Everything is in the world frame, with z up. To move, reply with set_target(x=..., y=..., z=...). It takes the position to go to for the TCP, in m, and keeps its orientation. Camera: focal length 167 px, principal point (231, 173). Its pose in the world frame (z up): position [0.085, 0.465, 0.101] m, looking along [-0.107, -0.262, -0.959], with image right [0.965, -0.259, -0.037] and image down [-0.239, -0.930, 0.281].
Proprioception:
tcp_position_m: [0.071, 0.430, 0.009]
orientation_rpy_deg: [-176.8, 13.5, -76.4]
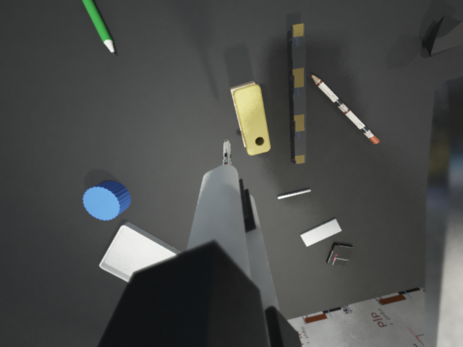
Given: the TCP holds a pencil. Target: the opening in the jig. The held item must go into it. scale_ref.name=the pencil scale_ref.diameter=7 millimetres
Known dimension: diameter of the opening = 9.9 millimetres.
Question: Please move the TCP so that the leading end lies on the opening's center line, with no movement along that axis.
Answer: set_target(x=0.106, y=0.417, z=0.007)
